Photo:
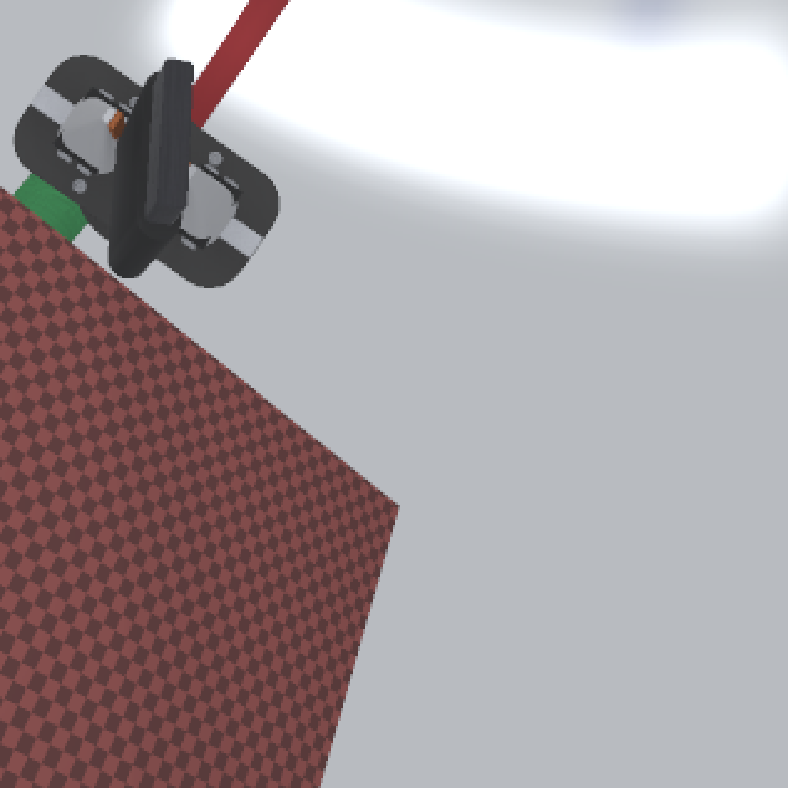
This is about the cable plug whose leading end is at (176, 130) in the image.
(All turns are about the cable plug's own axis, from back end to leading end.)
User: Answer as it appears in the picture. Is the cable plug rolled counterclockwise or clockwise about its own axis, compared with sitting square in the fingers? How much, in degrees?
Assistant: Counterclockwise, 29.3 degrees
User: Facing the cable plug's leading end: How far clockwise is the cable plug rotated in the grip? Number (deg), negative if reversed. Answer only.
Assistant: -29.3
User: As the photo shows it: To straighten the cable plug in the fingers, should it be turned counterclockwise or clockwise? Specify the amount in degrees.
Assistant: Clockwise, 29.3 degrees
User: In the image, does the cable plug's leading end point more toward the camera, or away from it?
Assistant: Toward
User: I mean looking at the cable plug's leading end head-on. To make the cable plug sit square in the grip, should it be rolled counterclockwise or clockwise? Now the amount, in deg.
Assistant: Clockwise, 29.3 degrees
